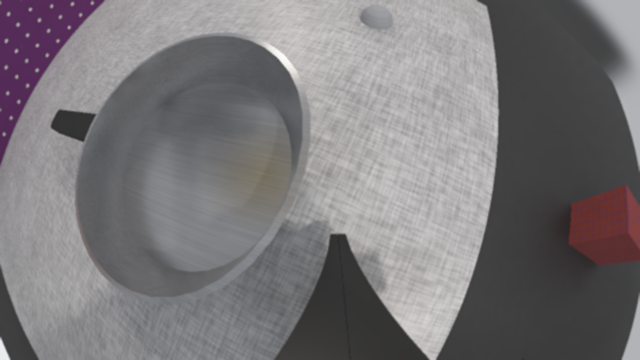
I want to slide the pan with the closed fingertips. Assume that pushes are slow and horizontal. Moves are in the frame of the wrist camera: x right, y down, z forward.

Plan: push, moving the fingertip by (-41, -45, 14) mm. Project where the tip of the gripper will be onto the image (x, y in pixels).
(263, 152)

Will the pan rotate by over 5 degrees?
Yes
